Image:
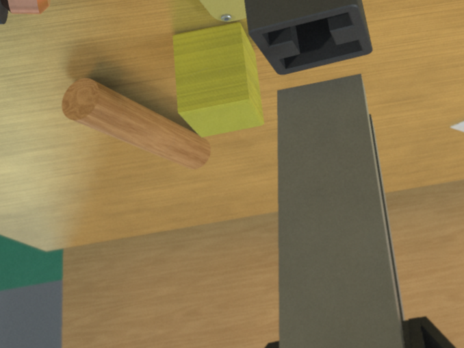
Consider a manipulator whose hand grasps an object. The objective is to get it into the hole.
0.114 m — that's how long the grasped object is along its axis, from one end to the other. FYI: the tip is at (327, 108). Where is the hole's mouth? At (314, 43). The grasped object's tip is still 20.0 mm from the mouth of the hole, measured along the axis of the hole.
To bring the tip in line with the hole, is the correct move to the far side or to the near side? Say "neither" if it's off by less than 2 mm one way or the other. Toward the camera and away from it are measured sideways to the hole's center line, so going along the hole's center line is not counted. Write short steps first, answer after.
Tip at (327, 108), hole at (314, 43)
Gap along the axis ≈ 20.0 mm
Pushed straight in, it lands at (317, 52)
Its miss has a component of 8.9 px to the far side
Scale that way ≈ 1.48 px/mm
Offset = 8.9 / 1.48 = 6.0 mm
=> Near side

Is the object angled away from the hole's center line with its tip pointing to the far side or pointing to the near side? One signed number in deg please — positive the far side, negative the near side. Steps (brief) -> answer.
If it were straight, the object would be seen about 68° from end-on
It's seen about 47° from end-on
Its back end leans 68 - 47 = 21° to the near side, so its tip points to the far side
=> 21

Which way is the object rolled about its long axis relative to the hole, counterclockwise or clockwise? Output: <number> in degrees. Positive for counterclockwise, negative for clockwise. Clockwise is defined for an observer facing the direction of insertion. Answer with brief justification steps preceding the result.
Across its tip, its midline runs from (289, 116) to (366, 101)
Matched to the hole, that would run from (290, 117) to (365, 100)
So it's rolled about 2° clockwise
=> -2

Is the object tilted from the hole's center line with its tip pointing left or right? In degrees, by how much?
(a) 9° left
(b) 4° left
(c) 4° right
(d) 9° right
c
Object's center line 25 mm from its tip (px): (333, 174)
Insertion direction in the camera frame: [-0.17, -0.90, 0.40]
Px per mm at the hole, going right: 3.2
